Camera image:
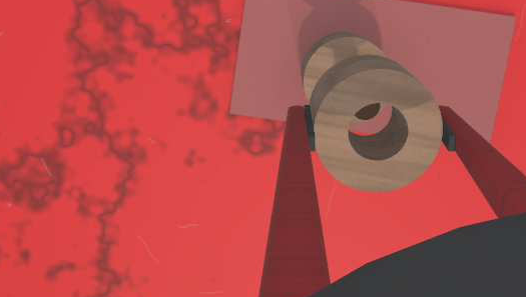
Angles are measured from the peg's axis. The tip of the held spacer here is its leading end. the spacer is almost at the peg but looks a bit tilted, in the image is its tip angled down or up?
its tip is angled up.
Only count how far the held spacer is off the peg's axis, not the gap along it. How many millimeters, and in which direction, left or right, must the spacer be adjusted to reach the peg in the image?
0.7 mm, right
